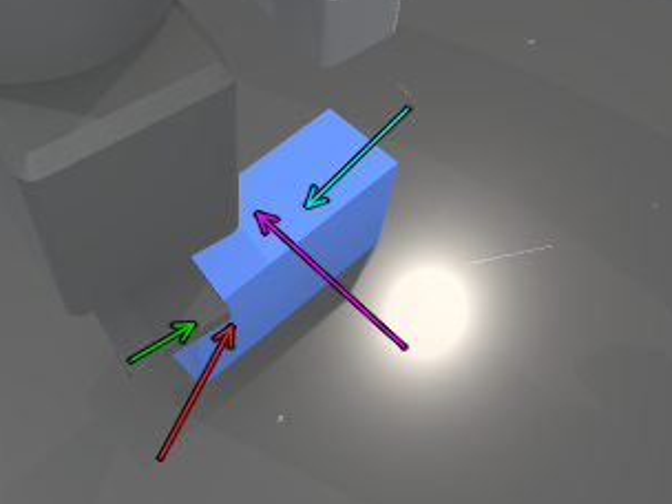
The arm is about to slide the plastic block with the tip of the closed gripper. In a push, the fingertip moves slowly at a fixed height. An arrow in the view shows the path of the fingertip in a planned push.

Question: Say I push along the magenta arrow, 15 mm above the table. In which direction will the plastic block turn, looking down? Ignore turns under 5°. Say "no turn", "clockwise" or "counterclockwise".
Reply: counterclockwise
